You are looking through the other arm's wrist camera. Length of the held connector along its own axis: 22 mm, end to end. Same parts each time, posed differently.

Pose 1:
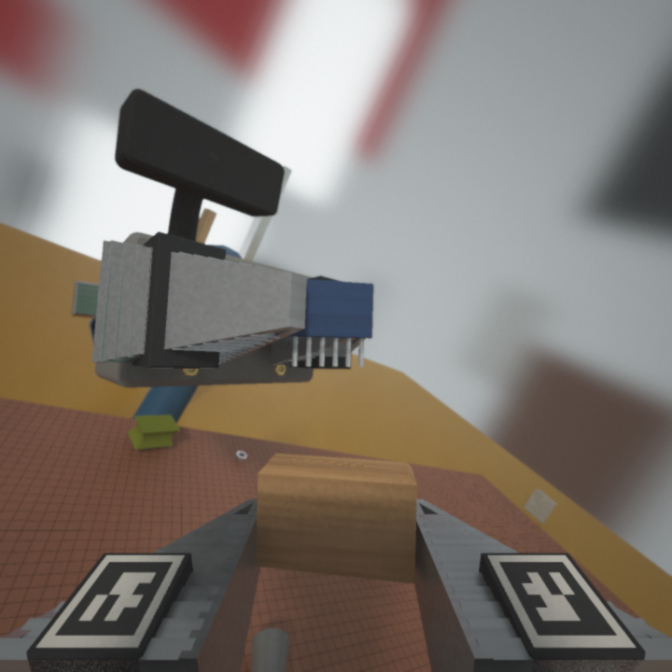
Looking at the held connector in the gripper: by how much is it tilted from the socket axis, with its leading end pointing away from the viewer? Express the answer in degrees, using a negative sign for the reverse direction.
0
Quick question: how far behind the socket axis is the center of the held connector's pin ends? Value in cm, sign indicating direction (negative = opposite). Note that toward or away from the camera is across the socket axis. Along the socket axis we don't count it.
-0.17
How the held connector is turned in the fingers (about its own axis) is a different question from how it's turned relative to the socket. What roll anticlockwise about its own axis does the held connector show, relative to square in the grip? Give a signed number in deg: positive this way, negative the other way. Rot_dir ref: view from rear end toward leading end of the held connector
-31
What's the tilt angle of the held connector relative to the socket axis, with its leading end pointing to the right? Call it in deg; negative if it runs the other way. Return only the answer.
0
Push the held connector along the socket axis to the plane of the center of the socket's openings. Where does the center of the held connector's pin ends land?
[325, 465]
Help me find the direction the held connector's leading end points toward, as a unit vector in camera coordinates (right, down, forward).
[-0.03, 1.00, 0.00]

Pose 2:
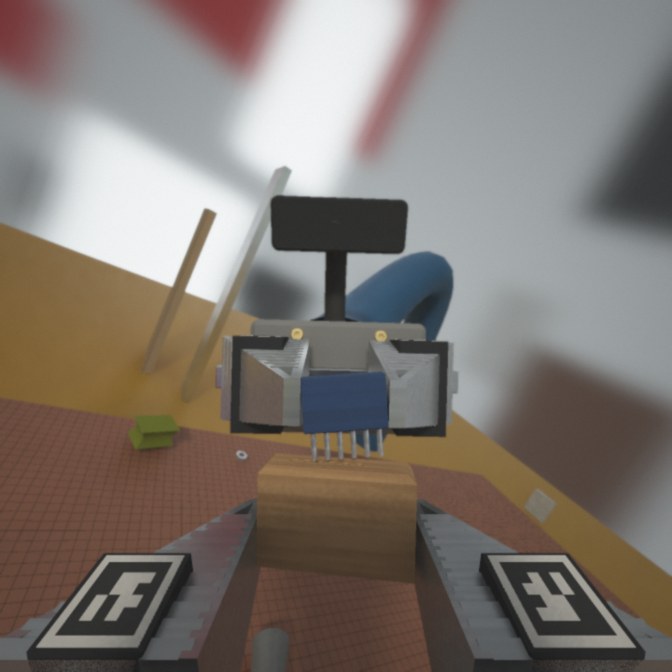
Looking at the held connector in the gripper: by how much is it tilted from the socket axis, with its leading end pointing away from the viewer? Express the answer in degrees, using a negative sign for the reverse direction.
0
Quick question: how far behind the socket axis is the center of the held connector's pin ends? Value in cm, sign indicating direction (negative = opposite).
-0.01
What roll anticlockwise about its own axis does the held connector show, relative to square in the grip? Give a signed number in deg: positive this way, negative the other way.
0
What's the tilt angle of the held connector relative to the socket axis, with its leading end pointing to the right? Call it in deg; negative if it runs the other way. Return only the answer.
5
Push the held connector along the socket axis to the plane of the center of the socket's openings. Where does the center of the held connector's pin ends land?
[347, 463]
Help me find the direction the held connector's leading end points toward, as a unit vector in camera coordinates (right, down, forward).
[0.06, 1.00, -0.01]
